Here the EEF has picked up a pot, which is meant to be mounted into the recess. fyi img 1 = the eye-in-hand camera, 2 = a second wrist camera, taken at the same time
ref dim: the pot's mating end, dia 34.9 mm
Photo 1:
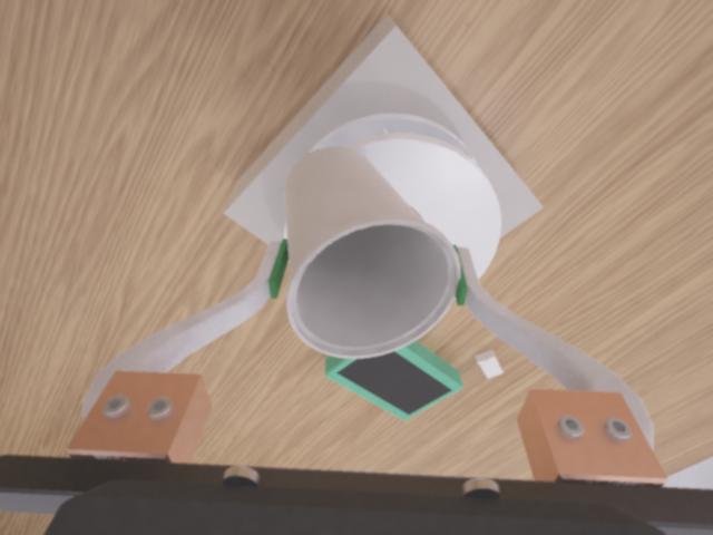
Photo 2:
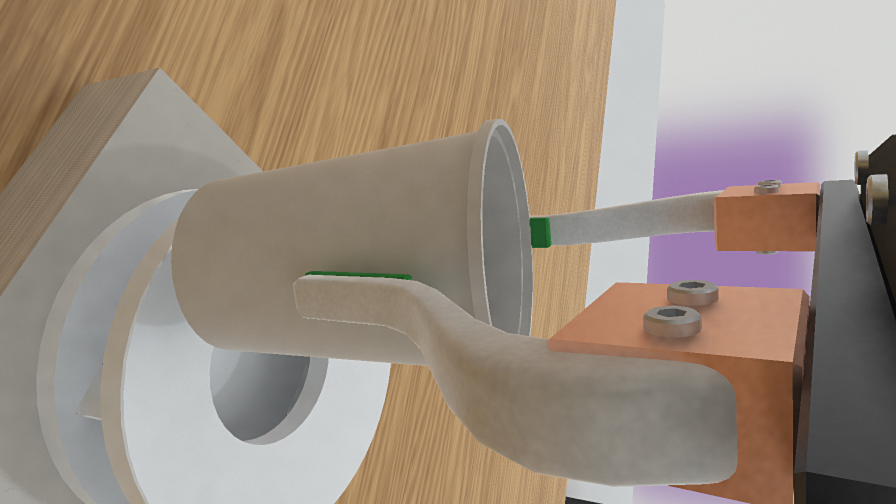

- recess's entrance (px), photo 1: [379, 240]
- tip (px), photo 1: [332, 193]
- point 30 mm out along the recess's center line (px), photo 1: [386, 285]
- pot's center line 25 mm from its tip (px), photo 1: [348, 229]
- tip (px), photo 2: [234, 264]
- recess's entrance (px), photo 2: [276, 361]
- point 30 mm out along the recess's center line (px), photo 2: [373, 372]
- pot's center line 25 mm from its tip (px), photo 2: [344, 258]
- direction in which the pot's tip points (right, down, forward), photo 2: [-0.95, 0.05, 0.29]
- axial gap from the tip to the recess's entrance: 13.7 mm
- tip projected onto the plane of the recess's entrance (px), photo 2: [189, 263]
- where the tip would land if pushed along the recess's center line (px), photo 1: [332, 176]
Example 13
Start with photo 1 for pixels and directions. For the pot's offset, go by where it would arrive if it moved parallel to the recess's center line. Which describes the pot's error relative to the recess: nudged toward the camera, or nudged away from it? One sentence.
It's nudged toward the camera.
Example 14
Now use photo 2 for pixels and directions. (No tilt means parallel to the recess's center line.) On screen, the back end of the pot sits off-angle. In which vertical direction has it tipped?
Up
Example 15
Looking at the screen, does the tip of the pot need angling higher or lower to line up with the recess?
Higher
